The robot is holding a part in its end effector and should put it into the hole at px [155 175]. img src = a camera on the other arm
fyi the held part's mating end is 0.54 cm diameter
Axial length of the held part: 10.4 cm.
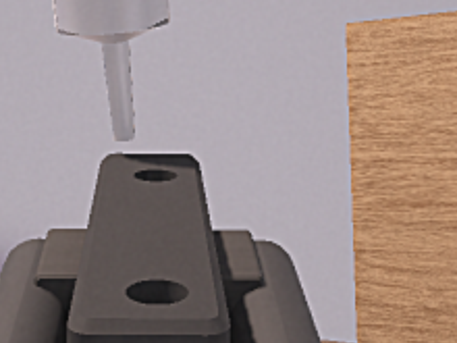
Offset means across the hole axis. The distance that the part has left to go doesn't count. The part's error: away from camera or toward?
Away from the camera.

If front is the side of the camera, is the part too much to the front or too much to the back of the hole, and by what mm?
Too much to the back, 20 mm.

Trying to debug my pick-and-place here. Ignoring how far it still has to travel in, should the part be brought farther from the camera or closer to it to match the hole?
Closer

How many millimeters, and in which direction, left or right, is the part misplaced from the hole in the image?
6 mm, left

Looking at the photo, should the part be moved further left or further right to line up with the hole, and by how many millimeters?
Further right, 6 mm

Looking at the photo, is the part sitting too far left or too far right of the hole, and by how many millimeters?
Too far left, 6 mm

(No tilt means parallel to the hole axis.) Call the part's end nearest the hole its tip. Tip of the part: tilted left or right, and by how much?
Right by 5°

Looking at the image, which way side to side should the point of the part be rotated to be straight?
Left
